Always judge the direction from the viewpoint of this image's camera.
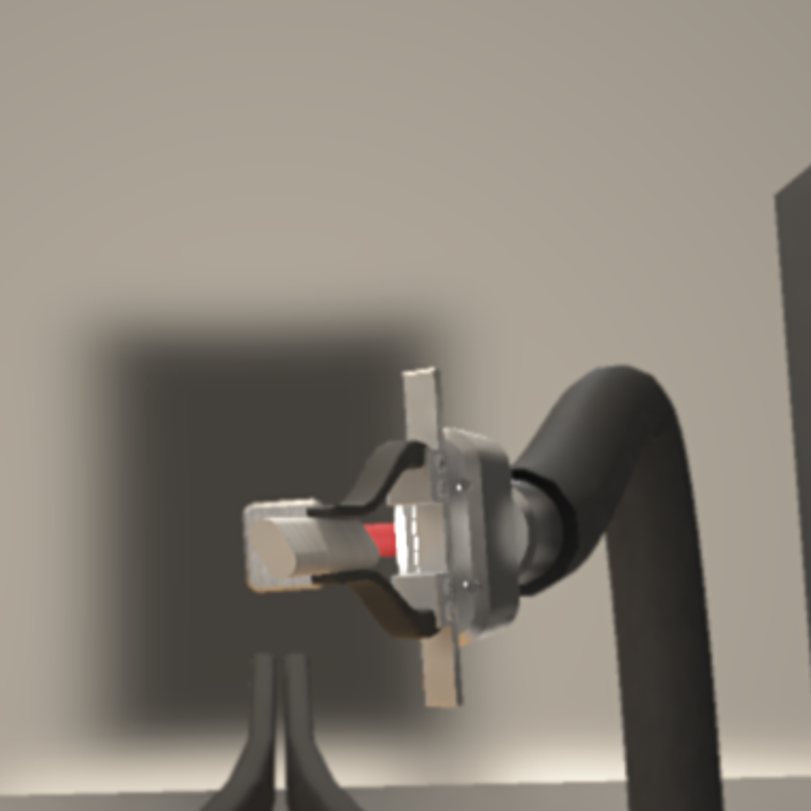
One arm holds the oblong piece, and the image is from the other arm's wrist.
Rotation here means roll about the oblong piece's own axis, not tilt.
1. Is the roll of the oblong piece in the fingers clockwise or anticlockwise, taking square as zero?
anticlockwise
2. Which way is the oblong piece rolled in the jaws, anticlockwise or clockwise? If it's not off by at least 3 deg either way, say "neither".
anticlockwise
